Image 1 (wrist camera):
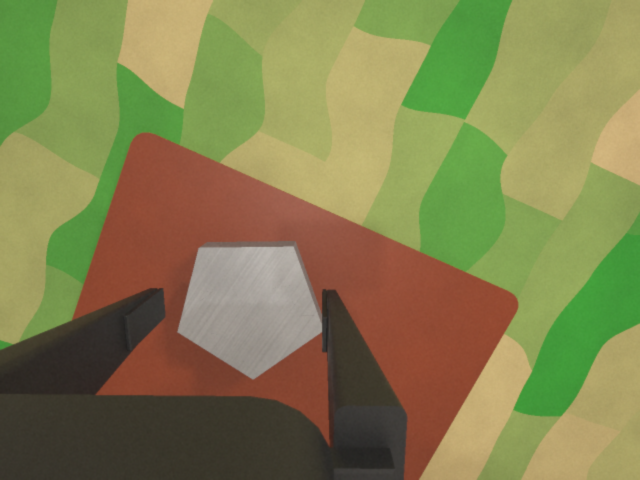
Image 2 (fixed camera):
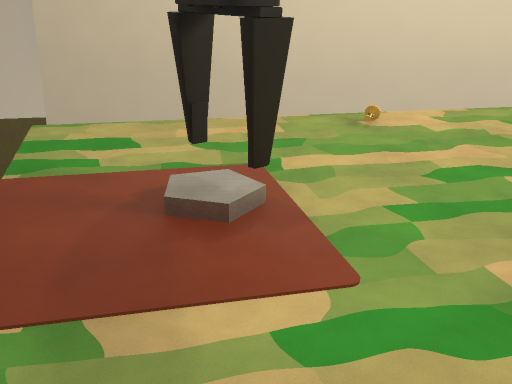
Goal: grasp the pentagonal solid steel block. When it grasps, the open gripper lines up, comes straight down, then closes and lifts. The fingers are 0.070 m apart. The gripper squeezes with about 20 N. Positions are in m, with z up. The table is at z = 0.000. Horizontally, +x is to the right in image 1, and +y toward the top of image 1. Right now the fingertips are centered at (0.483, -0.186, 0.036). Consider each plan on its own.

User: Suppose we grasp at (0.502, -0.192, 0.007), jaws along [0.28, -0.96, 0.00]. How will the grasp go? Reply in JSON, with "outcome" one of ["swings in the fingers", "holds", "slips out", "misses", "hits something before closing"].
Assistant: {"outcome": "holds"}

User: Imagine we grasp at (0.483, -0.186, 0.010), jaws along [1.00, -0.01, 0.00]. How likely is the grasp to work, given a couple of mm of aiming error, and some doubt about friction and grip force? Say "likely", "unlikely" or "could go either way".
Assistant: could go either way

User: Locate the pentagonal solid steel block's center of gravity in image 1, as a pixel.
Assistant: (251, 303)
